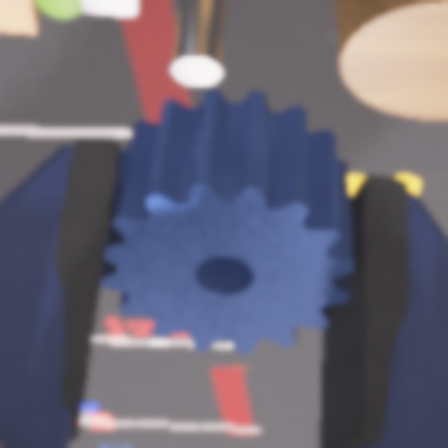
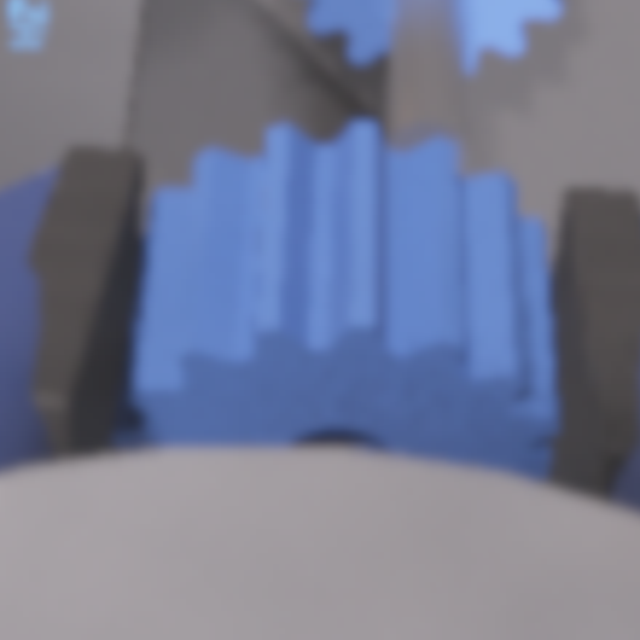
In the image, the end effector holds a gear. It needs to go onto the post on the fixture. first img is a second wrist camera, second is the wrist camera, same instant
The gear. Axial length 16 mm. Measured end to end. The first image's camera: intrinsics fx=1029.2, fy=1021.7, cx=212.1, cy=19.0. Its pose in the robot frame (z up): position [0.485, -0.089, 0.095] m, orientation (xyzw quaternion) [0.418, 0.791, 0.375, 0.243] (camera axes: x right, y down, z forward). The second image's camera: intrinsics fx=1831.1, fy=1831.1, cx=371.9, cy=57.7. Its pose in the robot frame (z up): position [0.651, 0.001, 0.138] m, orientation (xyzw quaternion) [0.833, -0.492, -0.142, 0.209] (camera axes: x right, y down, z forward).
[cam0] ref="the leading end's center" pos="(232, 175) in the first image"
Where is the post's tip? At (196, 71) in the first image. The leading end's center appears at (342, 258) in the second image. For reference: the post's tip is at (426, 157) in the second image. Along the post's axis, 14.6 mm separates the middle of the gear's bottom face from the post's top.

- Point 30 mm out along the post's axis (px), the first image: (175, 285)
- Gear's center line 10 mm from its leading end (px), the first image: (227, 235)
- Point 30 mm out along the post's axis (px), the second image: (423, 412)
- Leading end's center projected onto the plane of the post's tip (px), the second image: (351, 148)
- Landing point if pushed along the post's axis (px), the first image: (239, 78)
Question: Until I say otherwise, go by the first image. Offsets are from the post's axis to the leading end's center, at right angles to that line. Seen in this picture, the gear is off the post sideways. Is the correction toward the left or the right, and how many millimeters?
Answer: Toward the left, 5.8 mm
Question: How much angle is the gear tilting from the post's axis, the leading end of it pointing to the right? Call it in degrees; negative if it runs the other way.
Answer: 1
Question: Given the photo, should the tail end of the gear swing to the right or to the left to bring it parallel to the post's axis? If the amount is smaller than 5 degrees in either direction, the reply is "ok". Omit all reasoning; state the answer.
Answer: ok
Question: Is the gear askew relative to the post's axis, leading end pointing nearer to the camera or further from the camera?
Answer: Further
